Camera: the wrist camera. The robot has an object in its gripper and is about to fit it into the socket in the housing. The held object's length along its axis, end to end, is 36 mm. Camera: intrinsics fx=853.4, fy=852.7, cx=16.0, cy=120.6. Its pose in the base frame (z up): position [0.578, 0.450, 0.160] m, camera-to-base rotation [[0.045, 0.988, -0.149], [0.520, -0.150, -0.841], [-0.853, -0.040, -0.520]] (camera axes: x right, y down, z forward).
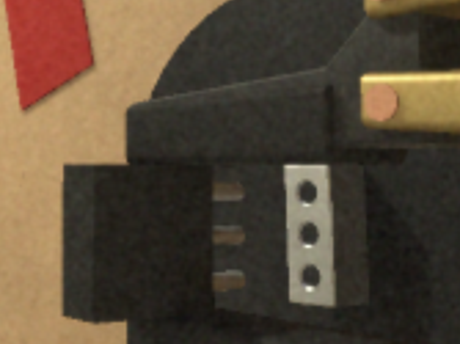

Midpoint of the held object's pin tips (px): (238, 235)
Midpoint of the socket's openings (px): (307, 234)
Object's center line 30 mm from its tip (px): (107, 240)
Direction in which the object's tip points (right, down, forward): [0.85, 0.04, 0.52]
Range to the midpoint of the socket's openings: 17.4 cm
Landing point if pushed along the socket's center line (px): (302, 232)
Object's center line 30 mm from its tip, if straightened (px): (107, 241)
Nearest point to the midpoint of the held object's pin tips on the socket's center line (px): (243, 237)
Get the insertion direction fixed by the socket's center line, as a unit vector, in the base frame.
[0.00, 0.00, -1.00]
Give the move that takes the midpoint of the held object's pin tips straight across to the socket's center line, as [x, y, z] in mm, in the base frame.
[0.3, 1.2, 0.0]
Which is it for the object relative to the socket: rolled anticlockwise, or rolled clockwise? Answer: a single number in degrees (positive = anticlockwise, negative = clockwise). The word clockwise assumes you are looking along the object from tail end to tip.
-1
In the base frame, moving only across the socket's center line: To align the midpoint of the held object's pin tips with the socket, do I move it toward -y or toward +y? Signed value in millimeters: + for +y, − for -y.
+1.2
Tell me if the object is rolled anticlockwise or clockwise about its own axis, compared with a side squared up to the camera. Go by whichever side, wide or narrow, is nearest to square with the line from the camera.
Clockwise
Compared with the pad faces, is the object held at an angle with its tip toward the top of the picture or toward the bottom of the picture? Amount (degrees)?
0°
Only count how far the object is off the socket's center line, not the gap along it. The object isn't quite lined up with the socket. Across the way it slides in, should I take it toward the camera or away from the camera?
toward
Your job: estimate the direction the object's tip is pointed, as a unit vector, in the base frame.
[0.00, 0.00, -1.00]
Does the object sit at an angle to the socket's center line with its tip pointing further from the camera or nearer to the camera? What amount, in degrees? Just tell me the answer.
0°
